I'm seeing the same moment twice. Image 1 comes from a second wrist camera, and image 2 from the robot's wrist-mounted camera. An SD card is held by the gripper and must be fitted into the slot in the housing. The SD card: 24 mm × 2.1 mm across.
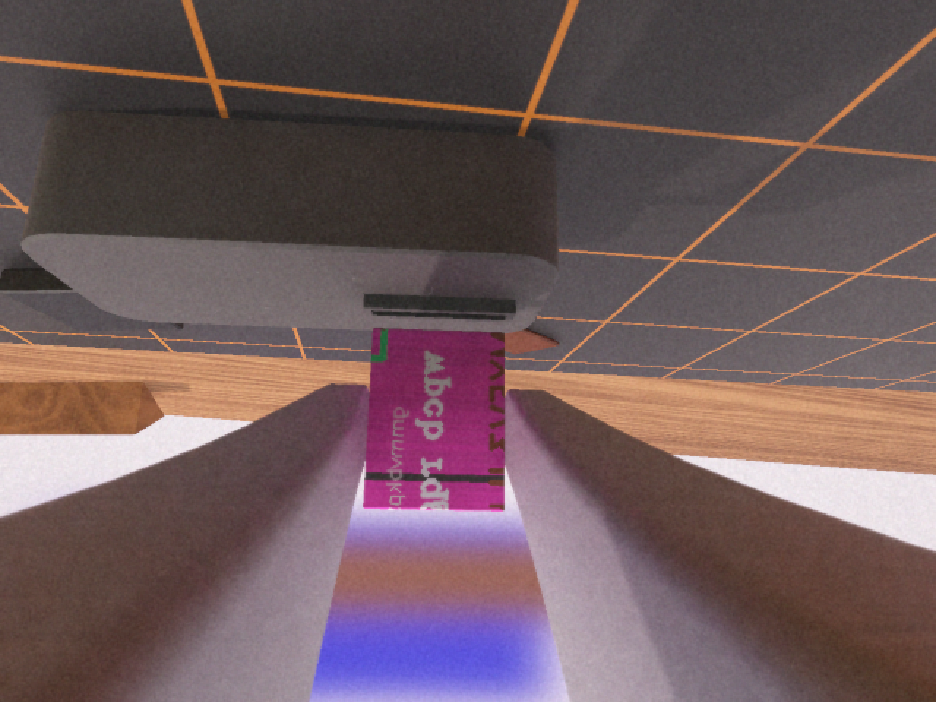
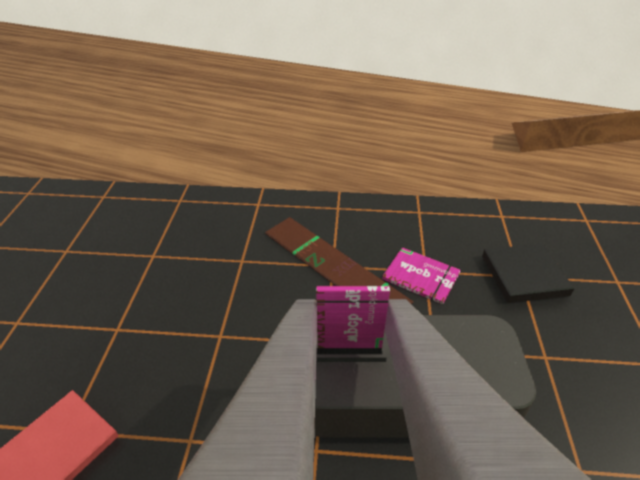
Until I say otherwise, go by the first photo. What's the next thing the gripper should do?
It's lined up and straight, so push it straight in.
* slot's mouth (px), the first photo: (439, 315)
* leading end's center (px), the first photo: (439, 331)
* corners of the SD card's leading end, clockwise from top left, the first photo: (372, 327), (504, 332), (503, 335), (373, 330)
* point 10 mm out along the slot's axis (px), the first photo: (438, 368)
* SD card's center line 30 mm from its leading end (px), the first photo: (434, 498)
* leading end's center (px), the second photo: (349, 345)
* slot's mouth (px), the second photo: (349, 351)
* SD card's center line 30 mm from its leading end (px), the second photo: (352, 292)
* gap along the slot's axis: 3.0 mm
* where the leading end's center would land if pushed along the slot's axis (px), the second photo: (349, 350)
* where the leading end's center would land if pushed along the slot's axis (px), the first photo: (439, 316)
